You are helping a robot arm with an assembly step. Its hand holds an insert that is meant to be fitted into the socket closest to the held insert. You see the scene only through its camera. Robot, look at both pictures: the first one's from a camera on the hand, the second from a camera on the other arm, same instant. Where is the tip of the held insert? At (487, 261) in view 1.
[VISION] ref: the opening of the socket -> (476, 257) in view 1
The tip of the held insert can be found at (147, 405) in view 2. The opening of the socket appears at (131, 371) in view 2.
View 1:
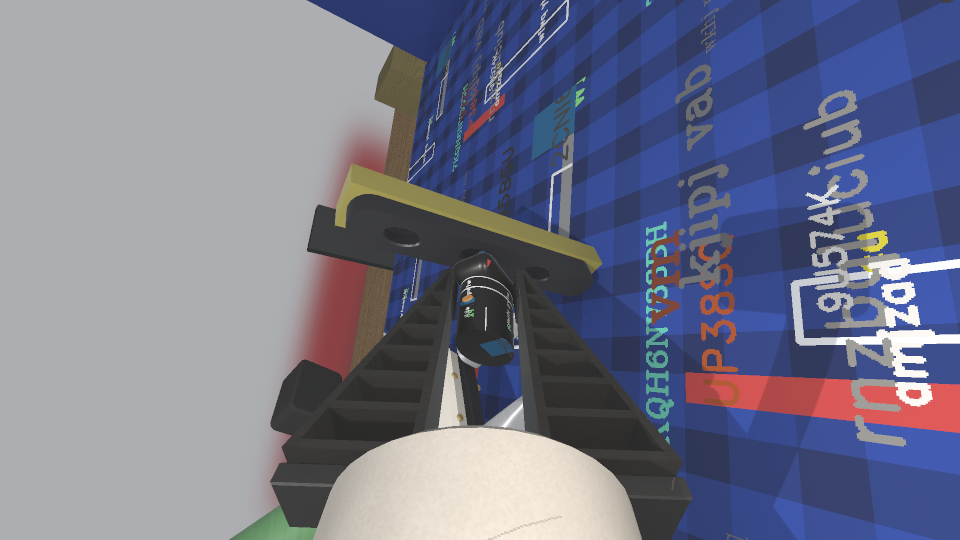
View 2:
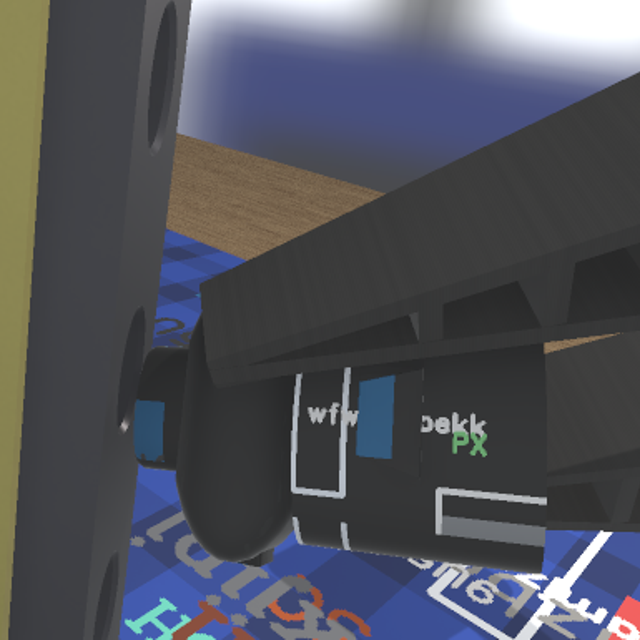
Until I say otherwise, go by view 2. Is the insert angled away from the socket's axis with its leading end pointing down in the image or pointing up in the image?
Down

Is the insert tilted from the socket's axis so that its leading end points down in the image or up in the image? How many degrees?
Down, 7.0°

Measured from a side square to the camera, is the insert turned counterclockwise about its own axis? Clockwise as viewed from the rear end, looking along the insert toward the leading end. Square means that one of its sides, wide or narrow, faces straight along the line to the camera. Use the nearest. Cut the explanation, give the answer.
No

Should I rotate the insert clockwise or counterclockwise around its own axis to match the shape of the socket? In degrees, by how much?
Counterclockwise, 29.9°

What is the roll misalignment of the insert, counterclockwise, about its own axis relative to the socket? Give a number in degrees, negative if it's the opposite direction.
-29.9

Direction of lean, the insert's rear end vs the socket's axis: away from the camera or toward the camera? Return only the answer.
Toward

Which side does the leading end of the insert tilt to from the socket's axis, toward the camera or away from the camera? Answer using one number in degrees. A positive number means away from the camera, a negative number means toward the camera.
10.4

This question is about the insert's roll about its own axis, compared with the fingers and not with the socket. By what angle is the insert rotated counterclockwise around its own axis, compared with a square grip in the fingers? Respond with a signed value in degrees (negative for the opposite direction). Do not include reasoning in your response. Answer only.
30.7

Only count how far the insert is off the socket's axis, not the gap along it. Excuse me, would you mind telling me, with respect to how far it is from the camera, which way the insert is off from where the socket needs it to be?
Too far from the camera
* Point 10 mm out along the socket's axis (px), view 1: (479, 271)
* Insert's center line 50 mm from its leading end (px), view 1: (485, 342)
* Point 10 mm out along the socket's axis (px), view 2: (199, 385)
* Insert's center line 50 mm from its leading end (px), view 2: (508, 434)
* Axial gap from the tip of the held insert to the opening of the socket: 2.5 mm
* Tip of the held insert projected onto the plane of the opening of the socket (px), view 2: (131, 401)
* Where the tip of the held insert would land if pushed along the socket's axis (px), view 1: (486, 258)
